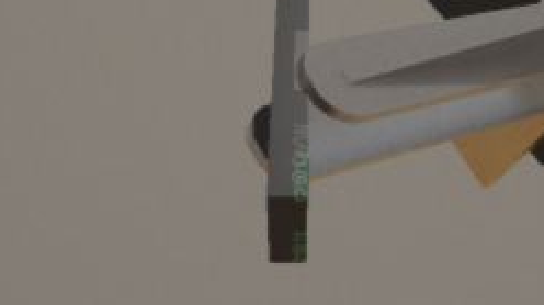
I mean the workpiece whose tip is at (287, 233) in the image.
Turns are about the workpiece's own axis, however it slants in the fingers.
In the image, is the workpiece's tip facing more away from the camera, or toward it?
Toward

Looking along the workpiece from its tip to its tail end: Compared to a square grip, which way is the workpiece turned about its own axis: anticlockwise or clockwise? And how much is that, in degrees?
Anticlockwise, 31 deg
